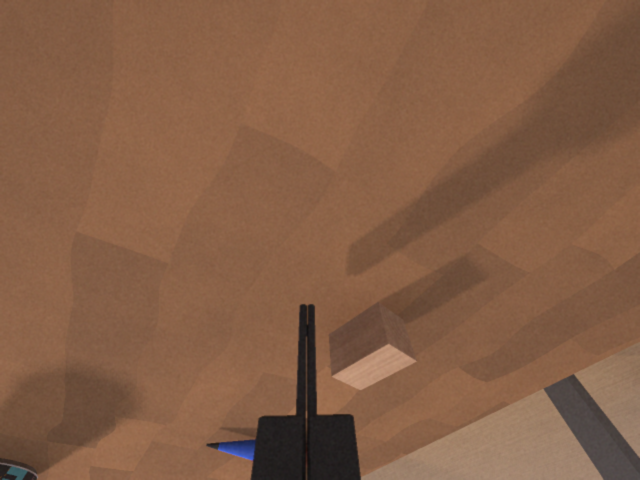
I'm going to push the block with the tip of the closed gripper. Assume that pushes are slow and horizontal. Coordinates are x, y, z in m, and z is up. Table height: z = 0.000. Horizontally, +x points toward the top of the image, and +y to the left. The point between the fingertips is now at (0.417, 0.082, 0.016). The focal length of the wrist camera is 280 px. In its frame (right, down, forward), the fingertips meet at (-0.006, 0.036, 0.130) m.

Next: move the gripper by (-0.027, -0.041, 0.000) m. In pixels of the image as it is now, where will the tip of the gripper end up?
(385, 348)

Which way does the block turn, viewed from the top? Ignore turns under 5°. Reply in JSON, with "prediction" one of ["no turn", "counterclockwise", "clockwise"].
{"prediction": "clockwise"}
